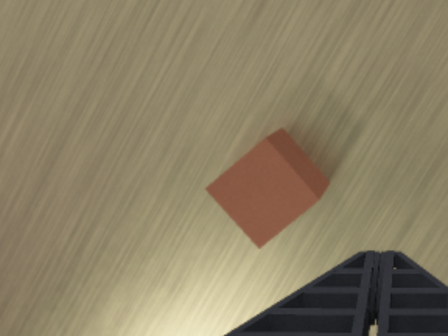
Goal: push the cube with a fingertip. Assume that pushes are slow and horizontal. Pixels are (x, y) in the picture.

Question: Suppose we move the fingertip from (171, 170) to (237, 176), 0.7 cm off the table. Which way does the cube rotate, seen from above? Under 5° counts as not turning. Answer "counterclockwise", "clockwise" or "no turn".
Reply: no turn

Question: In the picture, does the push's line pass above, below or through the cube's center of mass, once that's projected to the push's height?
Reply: Through it

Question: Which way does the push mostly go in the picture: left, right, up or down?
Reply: right
